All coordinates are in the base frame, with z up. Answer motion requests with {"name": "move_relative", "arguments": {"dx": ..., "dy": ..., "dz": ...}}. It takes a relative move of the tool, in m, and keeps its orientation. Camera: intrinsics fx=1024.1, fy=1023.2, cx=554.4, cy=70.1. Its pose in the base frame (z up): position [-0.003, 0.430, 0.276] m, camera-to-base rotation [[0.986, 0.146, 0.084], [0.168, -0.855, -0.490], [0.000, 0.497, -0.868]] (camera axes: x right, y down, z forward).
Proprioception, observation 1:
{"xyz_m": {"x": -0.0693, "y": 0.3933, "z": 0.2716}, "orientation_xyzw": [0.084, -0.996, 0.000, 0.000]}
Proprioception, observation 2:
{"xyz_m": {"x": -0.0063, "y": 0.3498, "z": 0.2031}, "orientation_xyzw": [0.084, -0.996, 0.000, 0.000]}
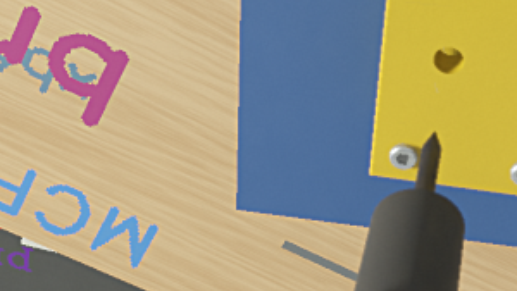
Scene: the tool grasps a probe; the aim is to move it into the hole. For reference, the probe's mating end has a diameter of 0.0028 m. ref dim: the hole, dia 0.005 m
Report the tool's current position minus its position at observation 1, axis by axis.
{"x": 0.0630, "y": -0.0435, "z": -0.0685}
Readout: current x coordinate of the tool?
-0.0063 m
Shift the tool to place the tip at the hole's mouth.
{"name": "move_relative", "arguments": {"dx": 0.0001, "dy": -0.0007, "dz": -0.0219}}
